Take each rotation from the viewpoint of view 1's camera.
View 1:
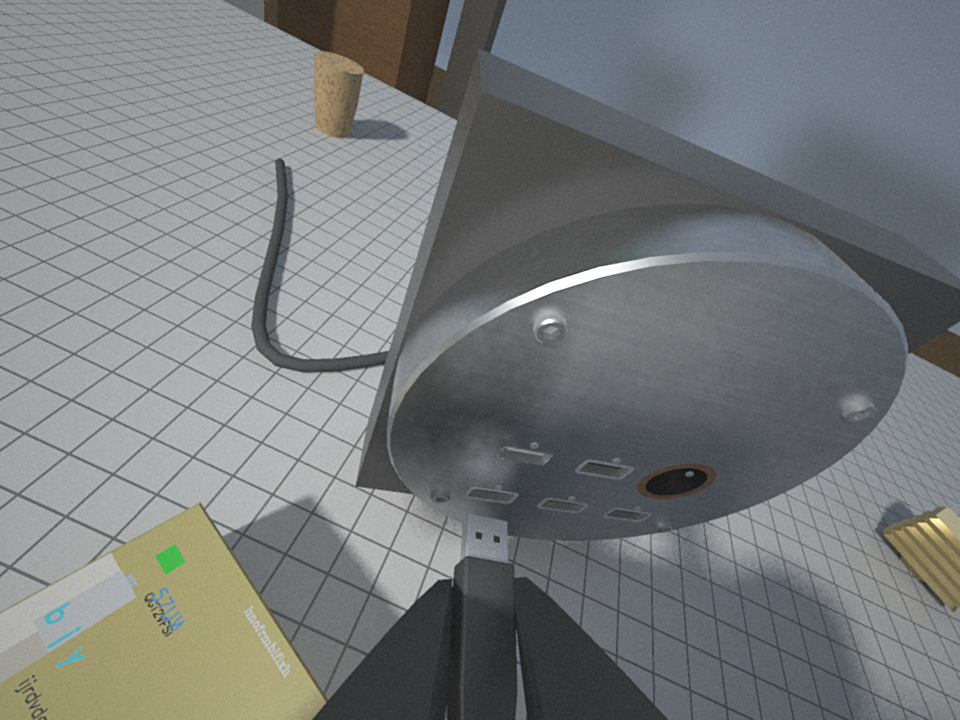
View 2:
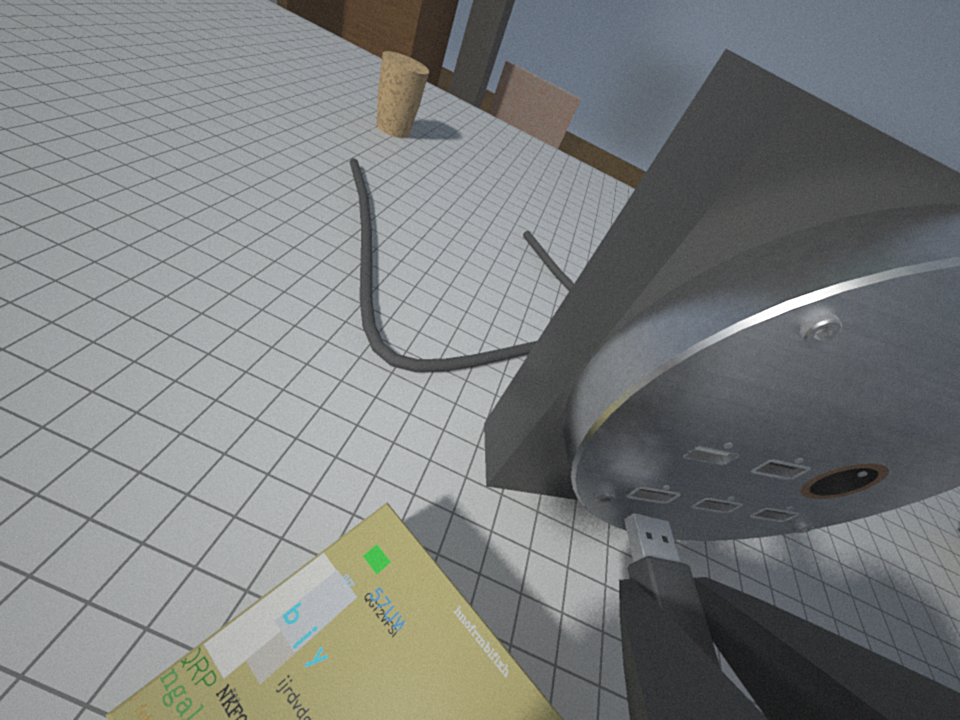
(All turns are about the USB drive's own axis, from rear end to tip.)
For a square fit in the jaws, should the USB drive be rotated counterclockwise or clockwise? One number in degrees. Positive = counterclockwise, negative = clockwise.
24
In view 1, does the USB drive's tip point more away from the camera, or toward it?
Away
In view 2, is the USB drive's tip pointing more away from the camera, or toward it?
Away
